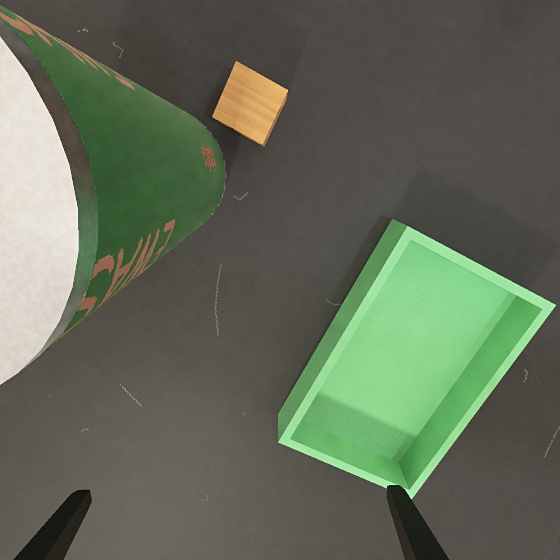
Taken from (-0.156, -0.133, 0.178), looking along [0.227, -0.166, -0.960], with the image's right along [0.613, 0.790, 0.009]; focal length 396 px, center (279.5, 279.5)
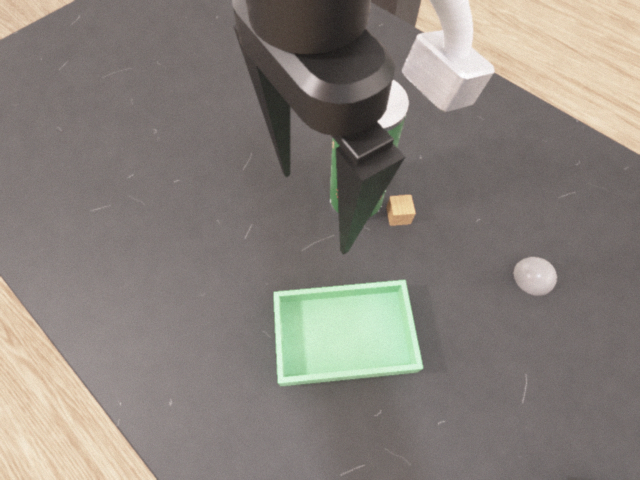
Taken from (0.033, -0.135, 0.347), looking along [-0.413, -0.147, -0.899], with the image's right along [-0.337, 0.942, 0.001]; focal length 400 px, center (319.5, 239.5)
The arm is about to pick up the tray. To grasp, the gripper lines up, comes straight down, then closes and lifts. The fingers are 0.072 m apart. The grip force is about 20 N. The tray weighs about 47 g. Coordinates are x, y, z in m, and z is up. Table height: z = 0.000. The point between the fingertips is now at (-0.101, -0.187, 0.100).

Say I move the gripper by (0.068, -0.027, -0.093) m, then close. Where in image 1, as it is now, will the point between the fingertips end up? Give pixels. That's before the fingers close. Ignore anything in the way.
(299, 459)

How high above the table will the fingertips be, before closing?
0.007 m

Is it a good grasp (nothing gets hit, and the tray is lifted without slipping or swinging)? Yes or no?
No

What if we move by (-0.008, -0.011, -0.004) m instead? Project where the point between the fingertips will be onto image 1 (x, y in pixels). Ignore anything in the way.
(186, 483)

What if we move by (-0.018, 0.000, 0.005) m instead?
(186, 460)

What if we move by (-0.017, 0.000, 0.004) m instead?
(189, 459)
